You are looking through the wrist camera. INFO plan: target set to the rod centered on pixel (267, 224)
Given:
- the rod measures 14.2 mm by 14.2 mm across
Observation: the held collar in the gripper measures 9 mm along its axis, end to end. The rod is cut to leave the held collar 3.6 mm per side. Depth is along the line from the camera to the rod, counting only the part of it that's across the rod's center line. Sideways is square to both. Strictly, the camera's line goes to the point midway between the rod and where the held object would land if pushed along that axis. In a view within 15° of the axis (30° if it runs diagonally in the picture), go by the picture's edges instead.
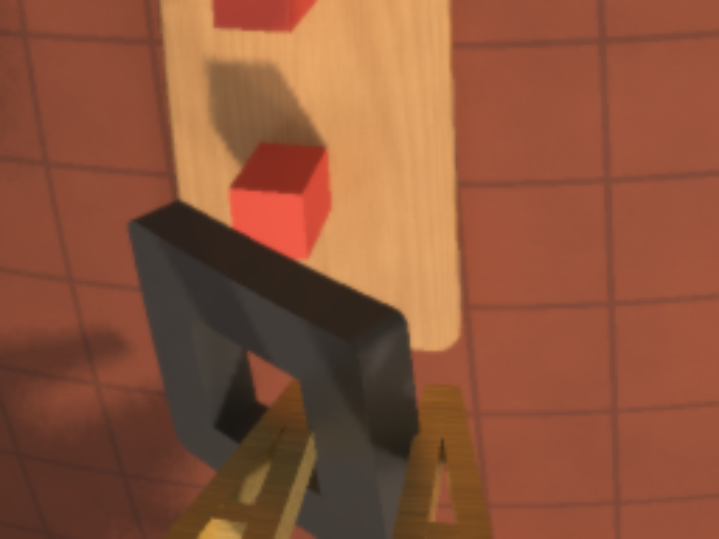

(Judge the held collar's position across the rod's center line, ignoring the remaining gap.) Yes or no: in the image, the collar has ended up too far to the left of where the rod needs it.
No

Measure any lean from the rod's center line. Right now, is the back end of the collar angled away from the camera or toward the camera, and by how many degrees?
Away from the camera, 19 degrees

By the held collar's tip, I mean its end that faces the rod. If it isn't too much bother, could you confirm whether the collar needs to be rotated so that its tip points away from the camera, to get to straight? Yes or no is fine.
Yes

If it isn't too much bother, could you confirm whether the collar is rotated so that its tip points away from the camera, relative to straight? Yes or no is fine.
No

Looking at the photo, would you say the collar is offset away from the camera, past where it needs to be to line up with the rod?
No

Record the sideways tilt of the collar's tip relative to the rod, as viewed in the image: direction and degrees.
Right, 28°

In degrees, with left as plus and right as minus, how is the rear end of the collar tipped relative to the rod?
+28°
